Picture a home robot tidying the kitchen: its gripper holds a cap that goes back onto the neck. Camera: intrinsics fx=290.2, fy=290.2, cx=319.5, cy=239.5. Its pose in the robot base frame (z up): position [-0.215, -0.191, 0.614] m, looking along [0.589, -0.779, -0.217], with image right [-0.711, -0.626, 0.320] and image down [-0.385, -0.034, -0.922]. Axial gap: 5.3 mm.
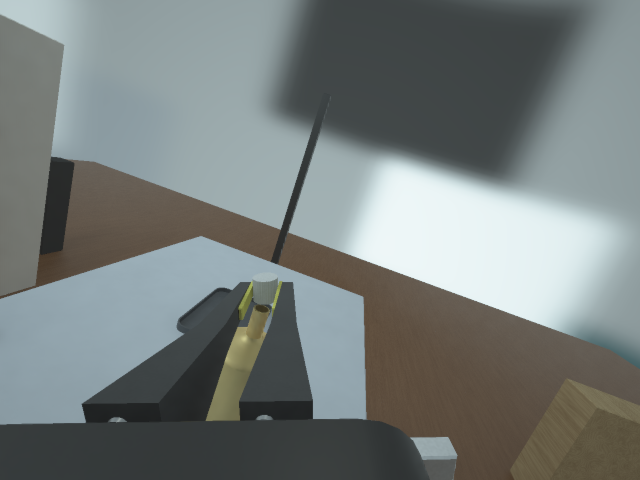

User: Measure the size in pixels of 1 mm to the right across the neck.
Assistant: 1.6
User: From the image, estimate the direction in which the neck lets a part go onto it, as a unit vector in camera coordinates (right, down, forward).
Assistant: [-0.32, 0.92, 0.22]
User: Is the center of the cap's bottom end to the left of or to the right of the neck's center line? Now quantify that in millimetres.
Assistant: 0.6 mm right
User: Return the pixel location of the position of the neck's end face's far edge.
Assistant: (263, 305)
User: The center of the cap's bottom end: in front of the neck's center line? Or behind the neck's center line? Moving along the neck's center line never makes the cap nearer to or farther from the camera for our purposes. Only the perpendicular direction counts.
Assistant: behind
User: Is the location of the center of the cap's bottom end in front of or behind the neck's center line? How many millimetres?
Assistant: 3.8 mm behind
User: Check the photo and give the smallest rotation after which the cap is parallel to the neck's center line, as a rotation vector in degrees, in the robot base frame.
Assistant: [13, -12, 0]
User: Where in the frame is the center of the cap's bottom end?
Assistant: (266, 298)
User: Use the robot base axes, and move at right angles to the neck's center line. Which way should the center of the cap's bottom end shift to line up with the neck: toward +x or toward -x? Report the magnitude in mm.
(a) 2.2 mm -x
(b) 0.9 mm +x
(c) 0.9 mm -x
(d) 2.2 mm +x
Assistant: a
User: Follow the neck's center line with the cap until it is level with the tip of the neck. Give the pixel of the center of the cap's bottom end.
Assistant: (263, 306)
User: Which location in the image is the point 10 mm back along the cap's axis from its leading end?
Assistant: (265, 284)
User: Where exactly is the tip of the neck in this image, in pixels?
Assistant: (261, 308)
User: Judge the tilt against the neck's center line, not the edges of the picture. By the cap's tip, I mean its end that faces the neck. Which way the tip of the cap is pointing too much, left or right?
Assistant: It points too much to the right.
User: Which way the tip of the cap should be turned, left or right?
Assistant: It should be turned to the left.
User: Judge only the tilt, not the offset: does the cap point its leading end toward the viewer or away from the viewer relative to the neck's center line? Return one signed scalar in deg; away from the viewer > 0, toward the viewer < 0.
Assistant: 1
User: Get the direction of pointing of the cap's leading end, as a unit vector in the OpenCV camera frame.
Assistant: [-0.01, 0.97, 0.25]
